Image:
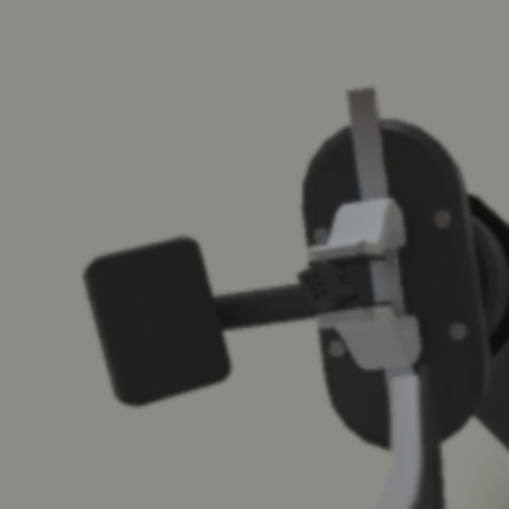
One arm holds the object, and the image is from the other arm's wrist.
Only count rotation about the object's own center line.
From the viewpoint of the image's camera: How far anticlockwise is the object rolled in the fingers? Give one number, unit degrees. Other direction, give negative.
19.4
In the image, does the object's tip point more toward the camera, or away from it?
Toward
